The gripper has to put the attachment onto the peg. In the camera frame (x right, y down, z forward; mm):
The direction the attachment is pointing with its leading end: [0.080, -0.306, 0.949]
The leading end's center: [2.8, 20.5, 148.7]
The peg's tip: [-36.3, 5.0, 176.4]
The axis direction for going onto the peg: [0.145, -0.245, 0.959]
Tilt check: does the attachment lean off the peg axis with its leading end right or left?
left
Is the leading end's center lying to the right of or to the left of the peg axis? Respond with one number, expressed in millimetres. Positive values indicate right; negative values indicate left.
43.1
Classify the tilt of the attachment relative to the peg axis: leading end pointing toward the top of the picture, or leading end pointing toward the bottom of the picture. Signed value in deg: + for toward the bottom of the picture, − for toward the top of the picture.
-4
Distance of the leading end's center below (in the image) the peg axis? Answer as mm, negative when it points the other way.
8.2
